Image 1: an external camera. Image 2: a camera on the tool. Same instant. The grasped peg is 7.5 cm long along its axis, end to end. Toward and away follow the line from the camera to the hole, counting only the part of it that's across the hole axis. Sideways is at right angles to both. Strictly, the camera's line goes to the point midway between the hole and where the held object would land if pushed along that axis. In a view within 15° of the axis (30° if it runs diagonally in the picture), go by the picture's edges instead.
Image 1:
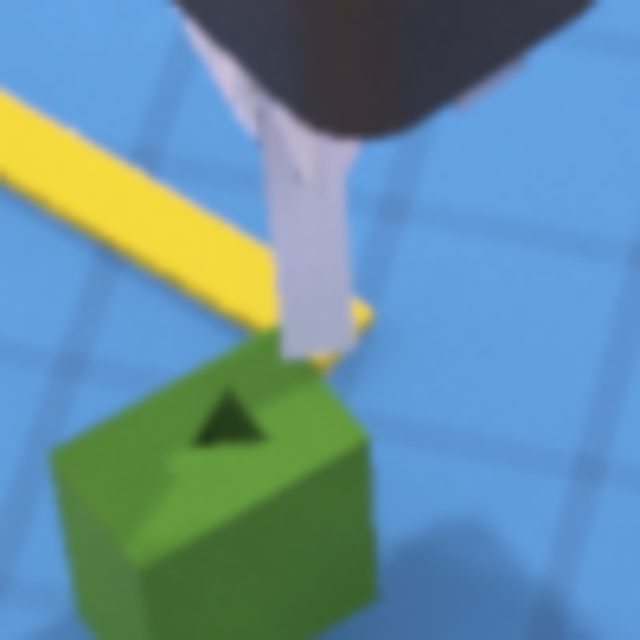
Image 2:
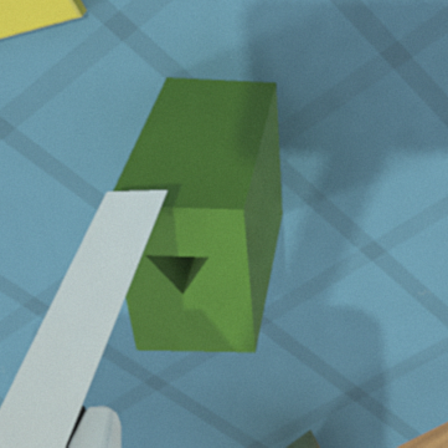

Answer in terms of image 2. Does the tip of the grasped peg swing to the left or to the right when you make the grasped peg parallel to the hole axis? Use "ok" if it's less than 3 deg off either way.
ok
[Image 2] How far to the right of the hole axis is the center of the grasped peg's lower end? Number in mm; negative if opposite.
-11.7
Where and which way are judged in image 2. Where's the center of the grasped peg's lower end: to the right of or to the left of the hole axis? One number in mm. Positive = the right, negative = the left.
-11.7
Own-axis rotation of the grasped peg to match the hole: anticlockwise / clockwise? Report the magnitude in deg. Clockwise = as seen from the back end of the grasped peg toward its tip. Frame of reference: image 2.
Clockwise, 5.4 deg
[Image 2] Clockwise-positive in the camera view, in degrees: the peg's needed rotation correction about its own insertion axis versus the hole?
5.4°
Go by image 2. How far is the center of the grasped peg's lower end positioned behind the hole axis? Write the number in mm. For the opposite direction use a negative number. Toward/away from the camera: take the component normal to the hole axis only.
-17.2
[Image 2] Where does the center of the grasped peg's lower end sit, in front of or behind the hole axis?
In front
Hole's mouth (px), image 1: (229, 425)
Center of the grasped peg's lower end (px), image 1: (316, 337)
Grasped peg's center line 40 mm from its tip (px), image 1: (303, 188)
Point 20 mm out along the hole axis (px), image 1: (221, 354)
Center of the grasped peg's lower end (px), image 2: (141, 204)
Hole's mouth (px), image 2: (179, 269)
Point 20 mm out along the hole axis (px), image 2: (156, 339)
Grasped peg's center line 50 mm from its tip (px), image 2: (50, 414)
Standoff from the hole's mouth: 2.5 mm
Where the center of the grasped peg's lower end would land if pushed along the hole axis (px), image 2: (144, 196)
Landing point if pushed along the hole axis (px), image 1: (317, 346)
